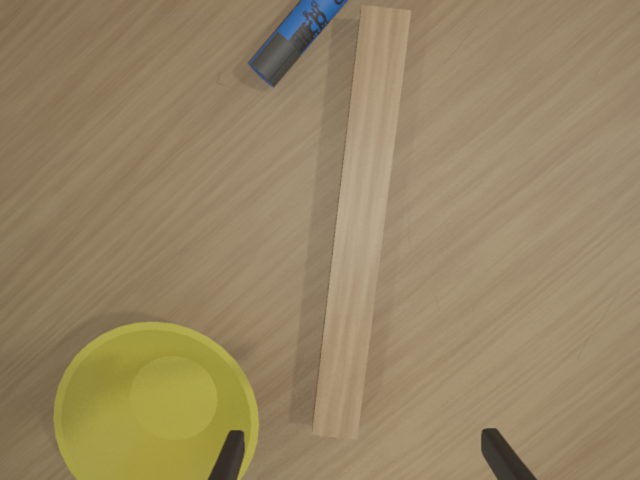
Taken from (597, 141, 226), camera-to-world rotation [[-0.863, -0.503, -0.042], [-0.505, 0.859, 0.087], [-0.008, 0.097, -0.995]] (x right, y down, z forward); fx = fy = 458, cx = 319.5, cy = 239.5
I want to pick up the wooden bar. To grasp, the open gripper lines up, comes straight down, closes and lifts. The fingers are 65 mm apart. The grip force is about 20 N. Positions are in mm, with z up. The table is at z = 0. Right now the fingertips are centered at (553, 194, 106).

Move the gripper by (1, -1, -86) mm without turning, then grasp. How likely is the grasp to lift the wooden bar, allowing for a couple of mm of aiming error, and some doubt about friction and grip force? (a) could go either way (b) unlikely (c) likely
b
